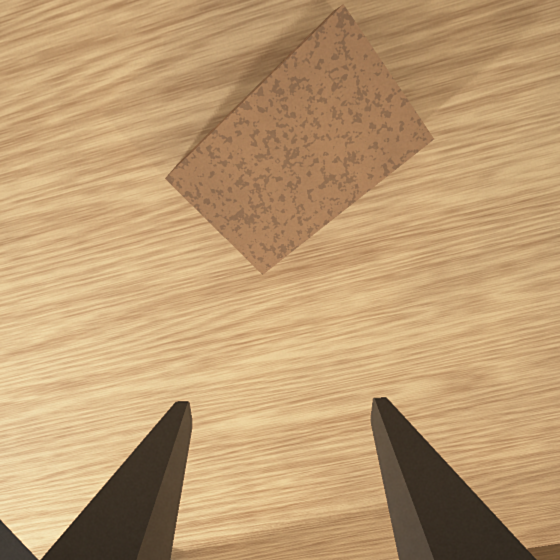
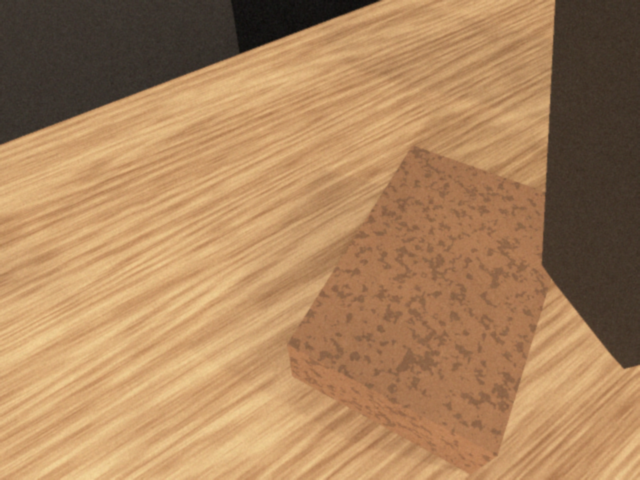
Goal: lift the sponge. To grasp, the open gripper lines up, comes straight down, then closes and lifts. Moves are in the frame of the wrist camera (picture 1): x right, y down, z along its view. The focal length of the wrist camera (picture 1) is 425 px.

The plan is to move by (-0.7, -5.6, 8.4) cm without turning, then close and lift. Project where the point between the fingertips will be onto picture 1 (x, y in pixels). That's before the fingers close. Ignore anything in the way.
(265, 238)

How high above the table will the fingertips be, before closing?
1.1 cm

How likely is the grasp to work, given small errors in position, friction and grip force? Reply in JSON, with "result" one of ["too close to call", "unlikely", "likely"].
{"result": "unlikely"}

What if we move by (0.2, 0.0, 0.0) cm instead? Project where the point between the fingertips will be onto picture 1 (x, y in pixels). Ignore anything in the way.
(288, 409)

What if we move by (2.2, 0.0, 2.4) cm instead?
(345, 387)

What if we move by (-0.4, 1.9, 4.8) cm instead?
(271, 419)

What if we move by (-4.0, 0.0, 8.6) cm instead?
(198, 355)

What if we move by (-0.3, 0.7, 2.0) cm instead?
(272, 412)

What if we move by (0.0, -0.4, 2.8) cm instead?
(281, 373)

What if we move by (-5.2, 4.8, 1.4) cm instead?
(115, 548)
